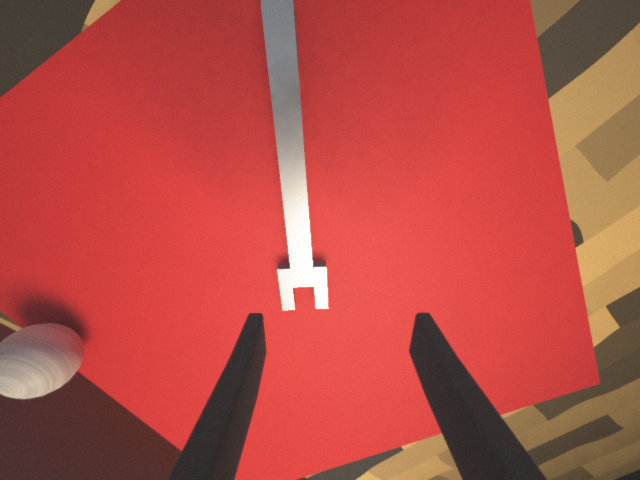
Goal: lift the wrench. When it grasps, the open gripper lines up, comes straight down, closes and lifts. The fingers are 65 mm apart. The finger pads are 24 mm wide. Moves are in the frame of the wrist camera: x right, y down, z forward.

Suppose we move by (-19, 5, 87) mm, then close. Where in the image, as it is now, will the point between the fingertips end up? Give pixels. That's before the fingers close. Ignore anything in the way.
(305, 303)

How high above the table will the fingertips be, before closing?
14 mm

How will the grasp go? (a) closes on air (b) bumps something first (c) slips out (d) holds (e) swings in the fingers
a

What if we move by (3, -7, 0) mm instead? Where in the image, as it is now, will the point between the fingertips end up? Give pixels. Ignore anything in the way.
(345, 318)

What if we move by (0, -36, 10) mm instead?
(337, 252)
